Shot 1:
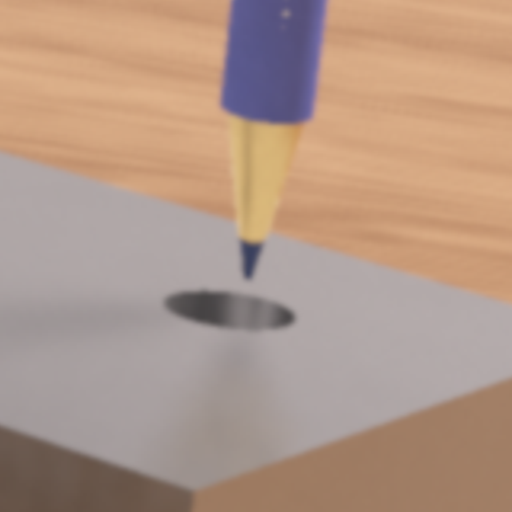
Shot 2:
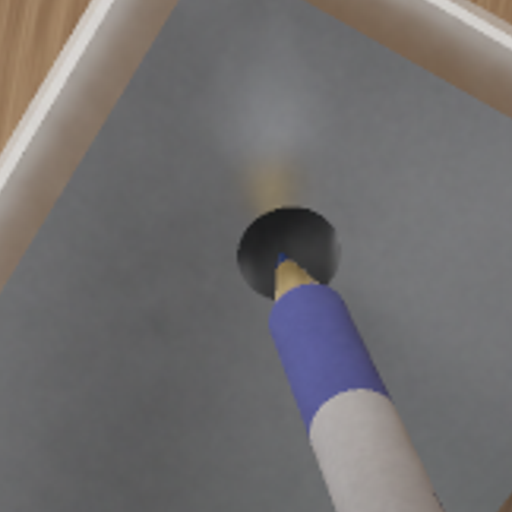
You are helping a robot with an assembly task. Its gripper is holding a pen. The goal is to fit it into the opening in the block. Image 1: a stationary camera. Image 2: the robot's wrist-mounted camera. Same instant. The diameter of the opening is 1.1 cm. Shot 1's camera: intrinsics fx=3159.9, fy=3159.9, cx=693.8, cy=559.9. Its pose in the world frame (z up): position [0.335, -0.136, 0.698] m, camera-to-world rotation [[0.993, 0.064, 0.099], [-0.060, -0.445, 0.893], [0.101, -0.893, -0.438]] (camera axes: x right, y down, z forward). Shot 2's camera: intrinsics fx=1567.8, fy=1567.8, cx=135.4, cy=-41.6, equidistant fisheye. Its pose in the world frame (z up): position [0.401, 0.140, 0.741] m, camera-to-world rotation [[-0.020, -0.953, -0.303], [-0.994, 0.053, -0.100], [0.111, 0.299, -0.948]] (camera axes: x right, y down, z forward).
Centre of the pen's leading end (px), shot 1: [247, 278]
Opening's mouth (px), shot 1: [230, 310]
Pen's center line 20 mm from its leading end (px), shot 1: [274, 45]
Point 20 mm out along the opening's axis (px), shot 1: [257, 72]
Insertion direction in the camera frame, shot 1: [-0.16, 0.93, 0.33]
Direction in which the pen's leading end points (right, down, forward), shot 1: [-0.16, 0.90, 0.41]
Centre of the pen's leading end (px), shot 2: [281, 256]
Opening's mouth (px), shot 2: [289, 254]
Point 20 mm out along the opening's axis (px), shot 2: [308, 343]
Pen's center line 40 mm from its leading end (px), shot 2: [367, 459]
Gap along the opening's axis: 0.0026 m
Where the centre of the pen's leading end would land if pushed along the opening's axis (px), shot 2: [279, 245]
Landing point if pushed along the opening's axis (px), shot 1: [244, 308]
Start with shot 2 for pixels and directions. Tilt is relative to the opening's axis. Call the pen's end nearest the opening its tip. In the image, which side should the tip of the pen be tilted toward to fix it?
Right
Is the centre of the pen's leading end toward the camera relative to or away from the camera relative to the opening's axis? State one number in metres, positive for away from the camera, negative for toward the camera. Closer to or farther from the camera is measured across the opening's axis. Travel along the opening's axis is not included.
-0.0013
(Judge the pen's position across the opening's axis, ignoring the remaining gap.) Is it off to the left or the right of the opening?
left
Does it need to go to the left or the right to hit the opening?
right
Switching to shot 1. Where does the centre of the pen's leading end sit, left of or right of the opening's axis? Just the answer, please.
Right
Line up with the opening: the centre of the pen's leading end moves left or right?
Left
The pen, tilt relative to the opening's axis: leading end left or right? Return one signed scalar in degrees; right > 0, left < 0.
0
